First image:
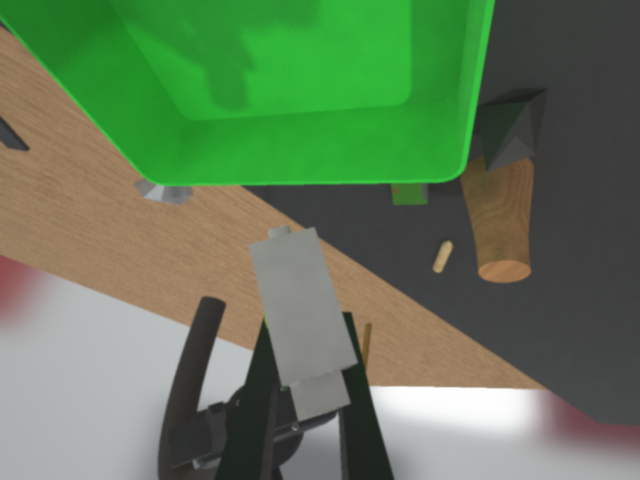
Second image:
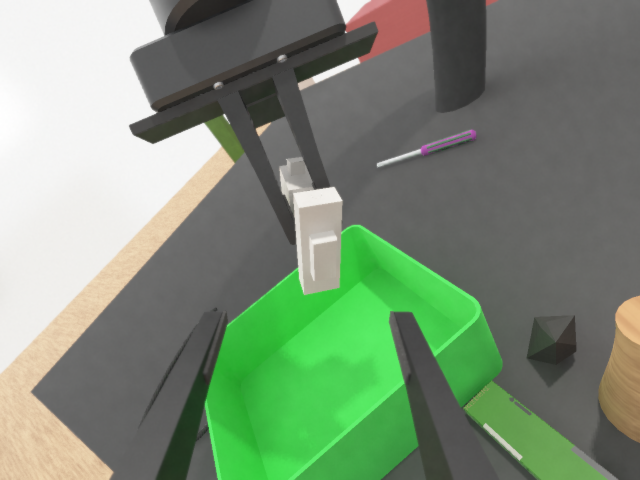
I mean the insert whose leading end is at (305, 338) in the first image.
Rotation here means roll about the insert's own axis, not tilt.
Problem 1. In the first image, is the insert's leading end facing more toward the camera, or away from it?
away
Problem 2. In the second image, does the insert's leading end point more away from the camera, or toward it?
toward
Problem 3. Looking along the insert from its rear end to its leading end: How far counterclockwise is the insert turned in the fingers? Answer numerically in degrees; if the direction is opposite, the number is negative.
16.1
